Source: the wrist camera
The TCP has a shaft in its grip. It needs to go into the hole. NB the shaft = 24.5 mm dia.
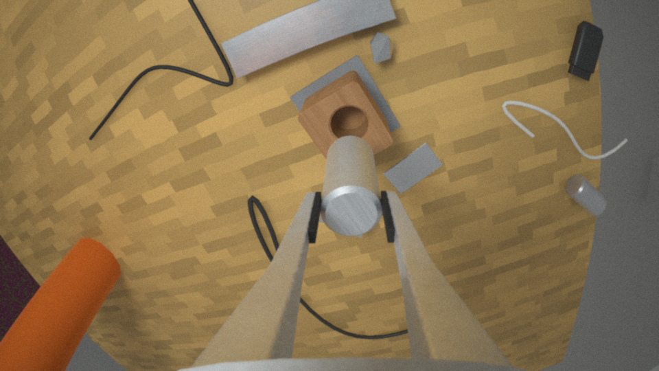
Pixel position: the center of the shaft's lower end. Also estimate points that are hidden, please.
[350, 155]

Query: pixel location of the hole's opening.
[349, 125]

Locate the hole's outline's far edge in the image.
[349, 142]

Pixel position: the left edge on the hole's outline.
[330, 125]

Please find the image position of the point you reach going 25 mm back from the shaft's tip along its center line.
[350, 178]

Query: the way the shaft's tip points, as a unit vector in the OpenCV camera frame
[0.05, -0.50, 0.86]

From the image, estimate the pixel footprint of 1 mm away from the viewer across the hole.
1.4

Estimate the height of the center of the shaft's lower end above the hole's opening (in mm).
48.2

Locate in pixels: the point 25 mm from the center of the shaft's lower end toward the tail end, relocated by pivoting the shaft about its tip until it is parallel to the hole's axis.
[350, 178]

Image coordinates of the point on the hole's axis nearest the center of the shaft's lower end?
[350, 156]

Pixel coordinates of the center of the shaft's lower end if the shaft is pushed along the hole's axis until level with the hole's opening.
[349, 124]

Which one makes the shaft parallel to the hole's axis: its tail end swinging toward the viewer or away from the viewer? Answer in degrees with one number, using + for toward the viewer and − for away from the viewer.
0

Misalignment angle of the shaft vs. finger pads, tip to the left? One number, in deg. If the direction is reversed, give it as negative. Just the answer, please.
0
